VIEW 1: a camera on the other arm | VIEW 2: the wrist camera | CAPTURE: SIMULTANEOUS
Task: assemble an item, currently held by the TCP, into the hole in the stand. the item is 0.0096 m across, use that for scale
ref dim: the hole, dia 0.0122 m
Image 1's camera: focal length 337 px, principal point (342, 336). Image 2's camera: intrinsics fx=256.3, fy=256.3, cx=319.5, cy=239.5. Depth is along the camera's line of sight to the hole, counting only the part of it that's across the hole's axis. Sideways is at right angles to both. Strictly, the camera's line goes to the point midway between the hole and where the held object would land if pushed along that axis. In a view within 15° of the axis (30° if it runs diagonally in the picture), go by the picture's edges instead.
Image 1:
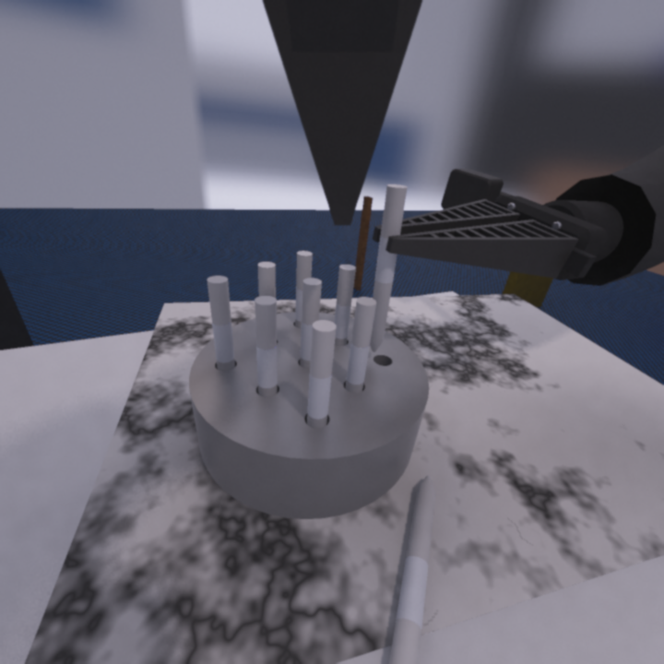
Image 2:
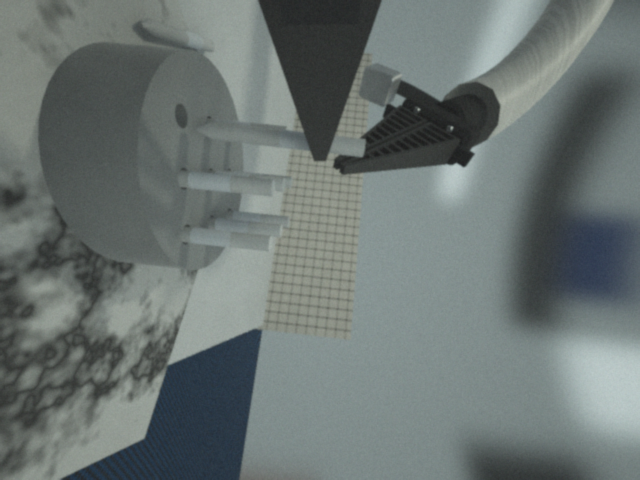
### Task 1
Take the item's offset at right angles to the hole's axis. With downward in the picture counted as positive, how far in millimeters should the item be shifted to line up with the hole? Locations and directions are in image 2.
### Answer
-5.7 mm
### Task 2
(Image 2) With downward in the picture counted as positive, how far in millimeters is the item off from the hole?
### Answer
+5.7 mm
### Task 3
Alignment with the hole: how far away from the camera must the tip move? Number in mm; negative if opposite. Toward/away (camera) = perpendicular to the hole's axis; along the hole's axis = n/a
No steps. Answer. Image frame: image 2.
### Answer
-3.4
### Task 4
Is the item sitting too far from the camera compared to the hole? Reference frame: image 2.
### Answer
Yes
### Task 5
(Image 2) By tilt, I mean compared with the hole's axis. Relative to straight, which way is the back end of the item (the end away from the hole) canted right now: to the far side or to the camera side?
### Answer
Far side
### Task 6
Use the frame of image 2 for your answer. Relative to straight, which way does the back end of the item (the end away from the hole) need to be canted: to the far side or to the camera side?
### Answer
Camera side
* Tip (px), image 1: (373, 351)
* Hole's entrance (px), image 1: (382, 360)
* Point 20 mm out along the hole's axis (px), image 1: (388, 332)
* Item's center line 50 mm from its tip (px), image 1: (384, 274)
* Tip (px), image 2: (197, 129)
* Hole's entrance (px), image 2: (181, 116)
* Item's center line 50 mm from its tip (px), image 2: (286, 139)
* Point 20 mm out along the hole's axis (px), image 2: (218, 119)
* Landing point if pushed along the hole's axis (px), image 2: (186, 127)
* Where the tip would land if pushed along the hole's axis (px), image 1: (372, 359)
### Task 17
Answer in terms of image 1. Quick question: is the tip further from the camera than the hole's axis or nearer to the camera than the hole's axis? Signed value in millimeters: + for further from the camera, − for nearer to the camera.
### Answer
-1.6
